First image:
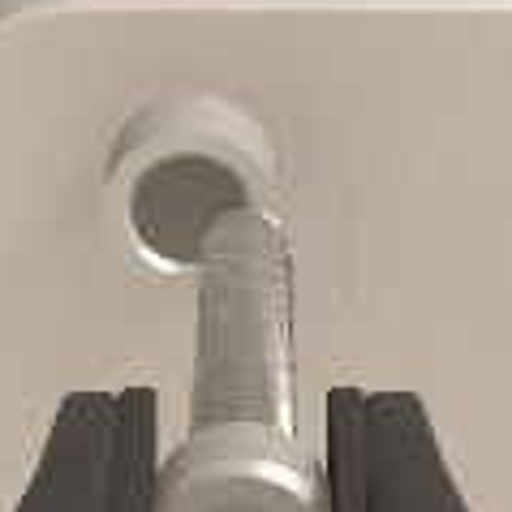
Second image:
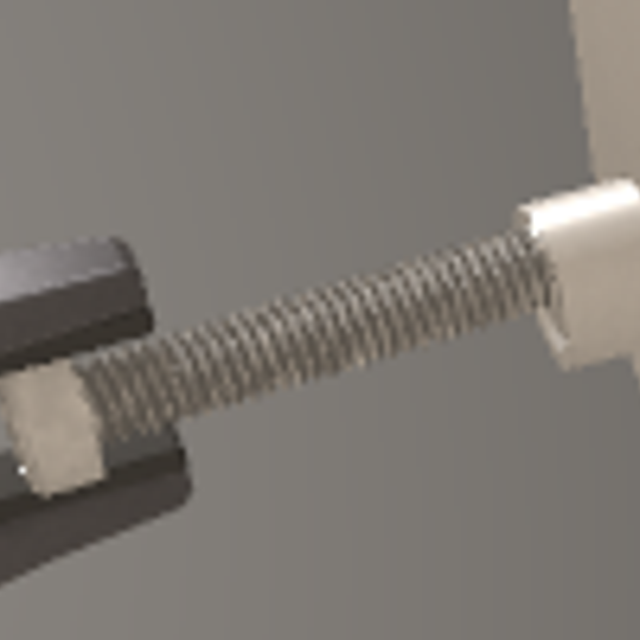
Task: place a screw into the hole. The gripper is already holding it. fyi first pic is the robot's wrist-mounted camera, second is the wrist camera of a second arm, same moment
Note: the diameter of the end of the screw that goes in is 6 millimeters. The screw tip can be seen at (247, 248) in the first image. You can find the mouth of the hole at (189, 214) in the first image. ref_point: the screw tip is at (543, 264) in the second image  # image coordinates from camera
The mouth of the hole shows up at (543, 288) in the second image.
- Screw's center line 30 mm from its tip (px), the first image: (242, 496)
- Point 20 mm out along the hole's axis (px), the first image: (182, 353)
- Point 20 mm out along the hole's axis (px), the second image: (243, 372)
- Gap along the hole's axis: 0 mm
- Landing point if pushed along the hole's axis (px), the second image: (547, 263)
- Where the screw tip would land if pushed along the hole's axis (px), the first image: (247, 246)
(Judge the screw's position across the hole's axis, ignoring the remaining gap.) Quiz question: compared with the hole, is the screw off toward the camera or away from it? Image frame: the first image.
Away from it
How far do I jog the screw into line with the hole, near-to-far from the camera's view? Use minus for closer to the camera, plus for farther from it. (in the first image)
-2 mm
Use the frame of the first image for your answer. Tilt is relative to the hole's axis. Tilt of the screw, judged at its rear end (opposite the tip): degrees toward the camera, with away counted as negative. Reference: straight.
-2°
